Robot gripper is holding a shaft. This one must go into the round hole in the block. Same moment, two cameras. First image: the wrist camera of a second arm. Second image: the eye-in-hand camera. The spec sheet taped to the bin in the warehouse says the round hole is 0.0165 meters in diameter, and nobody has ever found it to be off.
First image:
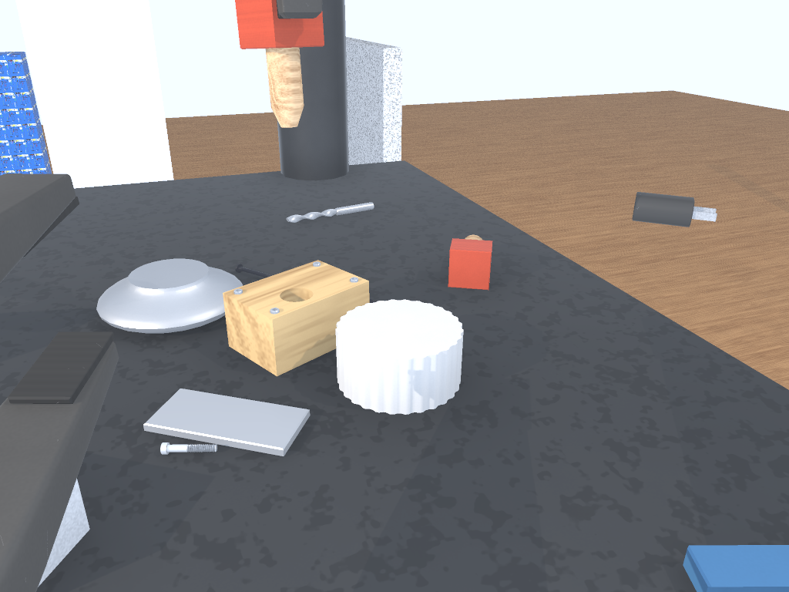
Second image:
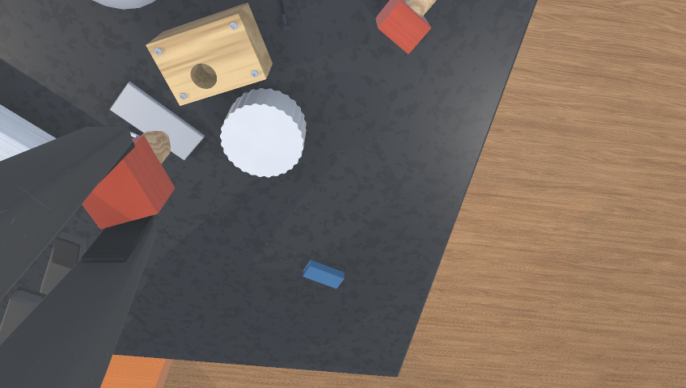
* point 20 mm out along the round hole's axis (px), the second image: (194, 88)
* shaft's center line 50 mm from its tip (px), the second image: (114, 191)
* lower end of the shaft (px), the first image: (289, 126)
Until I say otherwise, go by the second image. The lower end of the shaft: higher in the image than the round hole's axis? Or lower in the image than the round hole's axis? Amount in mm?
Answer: lower, 0.5 mm
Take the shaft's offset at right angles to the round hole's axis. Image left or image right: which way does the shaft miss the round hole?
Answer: Image right
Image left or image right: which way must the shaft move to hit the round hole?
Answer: Image left
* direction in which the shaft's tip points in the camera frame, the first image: [0.03, 0.93, 0.36]
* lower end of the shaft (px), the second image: (161, 138)
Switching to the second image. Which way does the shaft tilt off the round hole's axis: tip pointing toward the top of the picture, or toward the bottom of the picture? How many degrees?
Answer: down, 4.2°
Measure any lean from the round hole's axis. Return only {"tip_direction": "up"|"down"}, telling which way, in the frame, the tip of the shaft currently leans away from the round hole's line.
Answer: {"tip_direction": "down"}
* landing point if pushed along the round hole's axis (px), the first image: (299, 294)
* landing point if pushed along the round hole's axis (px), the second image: (206, 77)
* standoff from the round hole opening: 82.1 mm
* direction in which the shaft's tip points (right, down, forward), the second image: [0.00, -0.51, 0.86]
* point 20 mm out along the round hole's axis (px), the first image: (294, 257)
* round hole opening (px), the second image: (203, 76)
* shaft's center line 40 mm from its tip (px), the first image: (280, 29)
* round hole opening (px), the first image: (296, 294)
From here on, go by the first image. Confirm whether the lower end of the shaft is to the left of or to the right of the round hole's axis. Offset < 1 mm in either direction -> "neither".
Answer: right
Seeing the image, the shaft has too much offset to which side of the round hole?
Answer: The right
